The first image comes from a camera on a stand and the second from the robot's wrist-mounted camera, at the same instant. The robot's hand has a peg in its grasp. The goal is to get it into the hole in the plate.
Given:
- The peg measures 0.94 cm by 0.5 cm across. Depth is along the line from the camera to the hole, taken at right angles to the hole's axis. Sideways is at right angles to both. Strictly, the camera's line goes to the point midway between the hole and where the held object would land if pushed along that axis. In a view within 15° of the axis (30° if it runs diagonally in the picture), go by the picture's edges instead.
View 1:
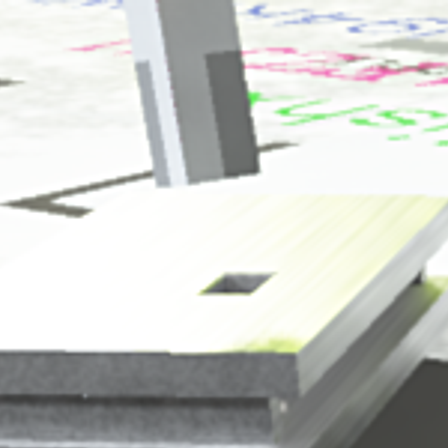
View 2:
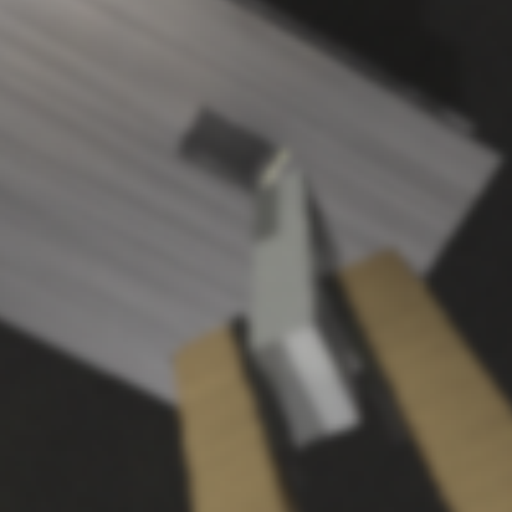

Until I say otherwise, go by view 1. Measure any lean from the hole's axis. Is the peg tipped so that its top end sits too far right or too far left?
left

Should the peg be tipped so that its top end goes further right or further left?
right

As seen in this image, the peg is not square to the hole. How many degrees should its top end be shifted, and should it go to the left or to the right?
4.1 degrees, to the right

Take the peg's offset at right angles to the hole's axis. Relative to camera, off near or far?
Near

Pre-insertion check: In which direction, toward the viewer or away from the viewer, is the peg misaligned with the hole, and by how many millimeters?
Toward the viewer, 5 mm

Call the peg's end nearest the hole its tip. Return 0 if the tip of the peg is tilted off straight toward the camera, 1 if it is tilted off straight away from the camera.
0

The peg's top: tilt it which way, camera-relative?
Toward the camera.

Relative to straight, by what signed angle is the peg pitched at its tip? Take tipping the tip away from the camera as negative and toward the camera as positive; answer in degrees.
+8.7°

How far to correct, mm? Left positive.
-2 mm

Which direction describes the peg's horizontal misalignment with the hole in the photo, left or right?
Left
